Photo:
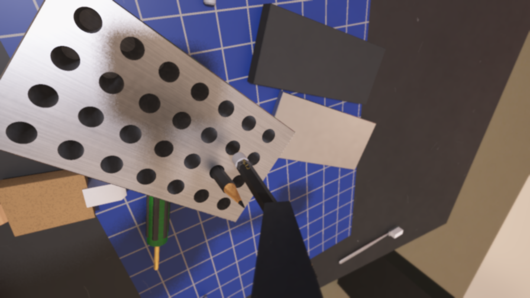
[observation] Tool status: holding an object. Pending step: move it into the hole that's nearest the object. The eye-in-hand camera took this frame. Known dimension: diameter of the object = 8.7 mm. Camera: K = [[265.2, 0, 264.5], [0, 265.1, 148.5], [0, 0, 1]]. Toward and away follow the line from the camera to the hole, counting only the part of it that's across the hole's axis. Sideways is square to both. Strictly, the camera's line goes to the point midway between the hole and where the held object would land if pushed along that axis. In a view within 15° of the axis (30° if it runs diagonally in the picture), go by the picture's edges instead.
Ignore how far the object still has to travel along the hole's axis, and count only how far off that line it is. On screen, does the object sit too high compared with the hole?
No
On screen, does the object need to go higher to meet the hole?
Yes
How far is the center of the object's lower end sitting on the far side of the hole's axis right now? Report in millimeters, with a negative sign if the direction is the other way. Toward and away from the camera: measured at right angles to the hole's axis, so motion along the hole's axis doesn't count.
-1
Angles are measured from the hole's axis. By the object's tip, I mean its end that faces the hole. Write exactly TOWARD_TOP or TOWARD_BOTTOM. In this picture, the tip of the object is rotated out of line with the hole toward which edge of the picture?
TOWARD_TOP
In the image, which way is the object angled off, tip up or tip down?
Tip up
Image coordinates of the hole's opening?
[232, 147]
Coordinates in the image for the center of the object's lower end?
[237, 157]
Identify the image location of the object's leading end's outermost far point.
[240, 160]
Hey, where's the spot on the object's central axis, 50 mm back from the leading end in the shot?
[274, 213]
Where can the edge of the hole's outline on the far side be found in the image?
[237, 152]
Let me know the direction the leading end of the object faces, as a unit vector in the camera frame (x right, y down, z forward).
[-0.43, -0.51, 0.74]
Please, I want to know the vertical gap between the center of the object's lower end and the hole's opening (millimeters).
13 mm
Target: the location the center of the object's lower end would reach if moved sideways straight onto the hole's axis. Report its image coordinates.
[241, 155]
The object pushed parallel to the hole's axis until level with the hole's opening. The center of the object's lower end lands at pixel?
[229, 149]
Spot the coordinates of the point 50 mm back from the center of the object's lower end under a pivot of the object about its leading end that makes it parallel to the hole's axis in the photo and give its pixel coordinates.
[281, 200]
